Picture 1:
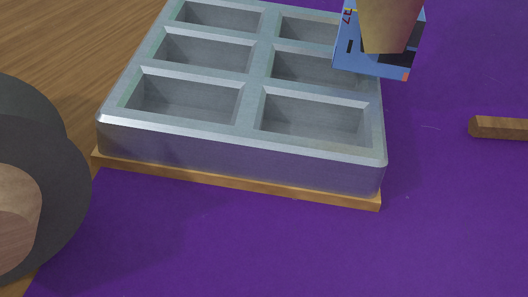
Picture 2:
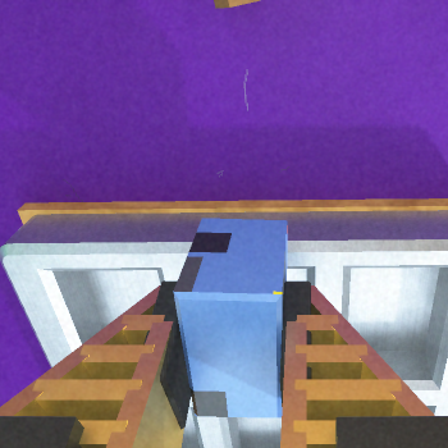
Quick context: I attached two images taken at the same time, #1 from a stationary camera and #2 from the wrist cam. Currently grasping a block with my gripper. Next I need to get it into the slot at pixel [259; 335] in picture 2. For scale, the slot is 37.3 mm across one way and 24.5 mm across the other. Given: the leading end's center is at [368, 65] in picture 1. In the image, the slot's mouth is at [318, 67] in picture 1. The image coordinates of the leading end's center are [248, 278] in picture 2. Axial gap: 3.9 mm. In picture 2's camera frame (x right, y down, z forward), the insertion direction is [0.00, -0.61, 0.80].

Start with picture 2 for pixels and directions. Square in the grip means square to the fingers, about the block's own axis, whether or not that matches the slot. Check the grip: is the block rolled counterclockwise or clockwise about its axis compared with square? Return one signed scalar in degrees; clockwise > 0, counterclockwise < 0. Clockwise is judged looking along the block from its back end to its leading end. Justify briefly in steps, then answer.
Across its leading end, its midline runs from [213, 277] to [283, 279]
Square in the fingers, that would run from [213, 278] to [283, 278]
So it's rolled about 2° clockwise
=> 2
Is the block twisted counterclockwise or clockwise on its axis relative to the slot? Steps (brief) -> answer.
Across its leading end, its midline runs from [213, 277] to [283, 279]
Matched to the slot, that would run from [213, 279] to [283, 278]
So it's rolled about 2° clockwise
=> clockwise
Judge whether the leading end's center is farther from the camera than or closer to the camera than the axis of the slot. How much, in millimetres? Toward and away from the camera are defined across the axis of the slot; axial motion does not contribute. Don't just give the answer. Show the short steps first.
Picture 2: leading end at [248, 278], slot at [259, 335]
Picture 1: leading end at [368, 65], slot at [318, 67]
Let g be the gap along the axis, d the offset away from picture 2's camera, and s the offset to the right in picture 2
s ≈ -4.4 mm
In picture 2 it looks -12.2 mm out along the axis: 0.66 g + 0.75 d + 0.02 s = -12.2
In picture 1 it looks 19.9 mm across the axis (right is positive): -0.99 d - 0.13 s = 19.9
Solving: g = 3.8 mm, d = -19.5 mm
=> closer, 19.5 mm
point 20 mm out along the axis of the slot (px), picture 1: [327, 22]
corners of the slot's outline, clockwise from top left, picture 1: [276, 45], [362, 59], [363, 90], [270, 74]
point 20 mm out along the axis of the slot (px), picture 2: [251, 395]
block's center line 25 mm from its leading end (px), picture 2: [234, 356]
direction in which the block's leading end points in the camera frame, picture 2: [0.00, -0.61, 0.80]
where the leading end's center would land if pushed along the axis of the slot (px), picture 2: [250, 269]
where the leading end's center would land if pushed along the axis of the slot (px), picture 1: [366, 74]
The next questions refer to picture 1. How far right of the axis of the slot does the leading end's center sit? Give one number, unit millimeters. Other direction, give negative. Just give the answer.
19.7
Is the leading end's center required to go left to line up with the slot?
yes
